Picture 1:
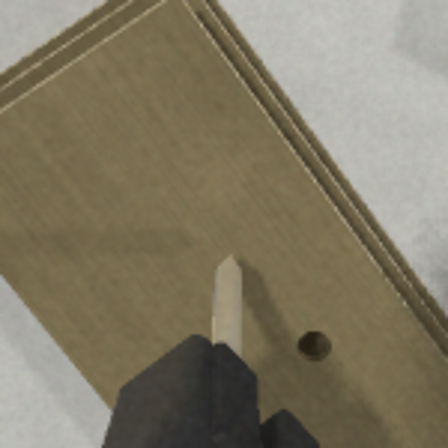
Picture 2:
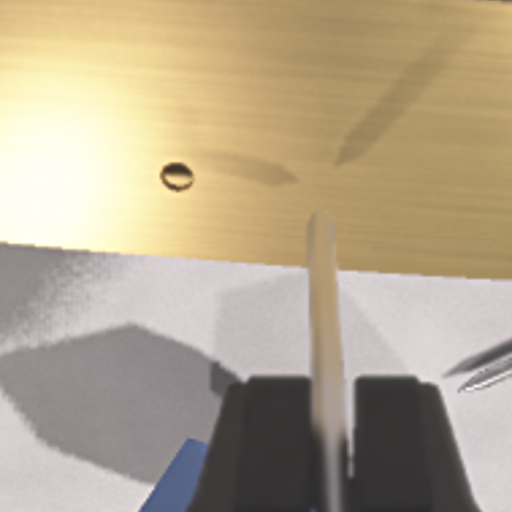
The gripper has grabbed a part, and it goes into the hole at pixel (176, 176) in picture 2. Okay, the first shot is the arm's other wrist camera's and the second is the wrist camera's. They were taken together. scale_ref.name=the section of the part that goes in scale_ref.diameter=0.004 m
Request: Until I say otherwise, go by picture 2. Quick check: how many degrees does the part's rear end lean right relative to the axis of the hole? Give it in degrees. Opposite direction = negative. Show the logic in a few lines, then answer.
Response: Tip at (319, 205)
50 mm back along its center line: (330, 441)
If it were straight, that would be at (314, 442)
The difference has a component of 16.1 px right
At about 9.01 px/mm, that's 16.1 / 9.01 = 1.8 mm
Its rear end leans asin(1.8 / 50) = 2° that way, so its tip points left
Final answer: 2
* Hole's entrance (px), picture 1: (314, 346)
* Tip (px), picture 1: (229, 257)
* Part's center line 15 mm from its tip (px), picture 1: (227, 303)
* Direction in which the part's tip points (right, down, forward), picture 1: [0.02, -0.22, 0.97]
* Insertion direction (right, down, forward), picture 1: [0.00, -0.25, 0.97]
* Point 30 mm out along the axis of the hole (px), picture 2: (145, 289)
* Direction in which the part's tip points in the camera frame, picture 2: [-0.04, -0.46, 0.89]
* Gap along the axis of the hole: 6.0 mm
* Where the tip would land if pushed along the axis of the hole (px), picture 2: (320, 185)
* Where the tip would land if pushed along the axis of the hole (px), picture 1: (229, 239)
